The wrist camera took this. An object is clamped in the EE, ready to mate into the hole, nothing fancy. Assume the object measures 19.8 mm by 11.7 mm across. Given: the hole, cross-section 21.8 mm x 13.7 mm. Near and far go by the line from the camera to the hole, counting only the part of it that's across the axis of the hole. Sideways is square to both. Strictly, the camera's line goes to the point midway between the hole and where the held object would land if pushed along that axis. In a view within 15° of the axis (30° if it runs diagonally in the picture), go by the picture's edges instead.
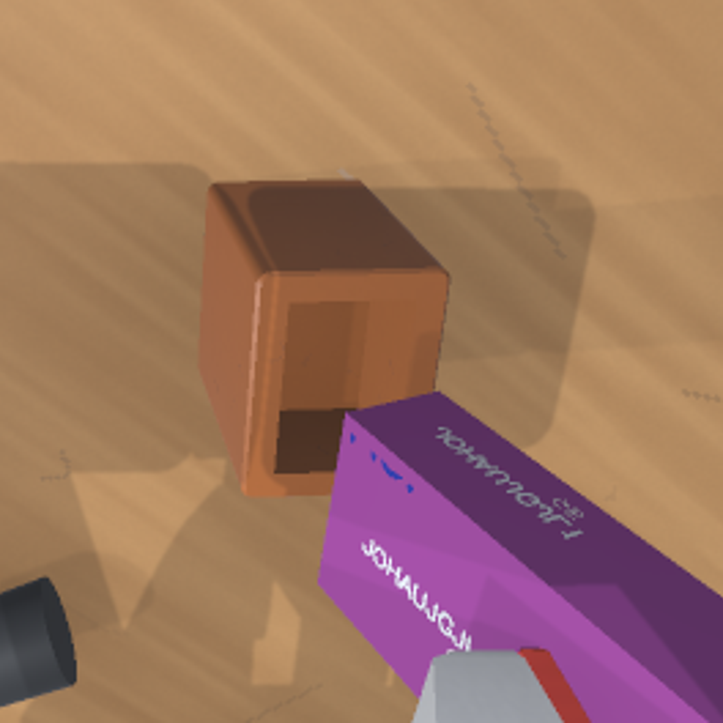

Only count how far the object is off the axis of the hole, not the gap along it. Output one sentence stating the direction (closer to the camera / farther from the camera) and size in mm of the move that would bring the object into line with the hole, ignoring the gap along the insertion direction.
Move it 4.0 mm closer to the camera.
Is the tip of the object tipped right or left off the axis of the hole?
left
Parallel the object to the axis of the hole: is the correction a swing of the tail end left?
yes
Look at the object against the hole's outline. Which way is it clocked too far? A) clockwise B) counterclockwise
A
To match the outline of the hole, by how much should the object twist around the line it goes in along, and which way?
Anticlockwise, 4°.
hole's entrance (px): x=343, y=389
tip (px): x=373, y=483
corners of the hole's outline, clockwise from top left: x=288, y=302, x=417, y=299, x=394, y=470, x=274, y=474
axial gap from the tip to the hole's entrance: 9.1 mm
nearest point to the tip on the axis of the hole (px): x=376, y=445
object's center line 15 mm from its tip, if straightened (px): x=442, y=608
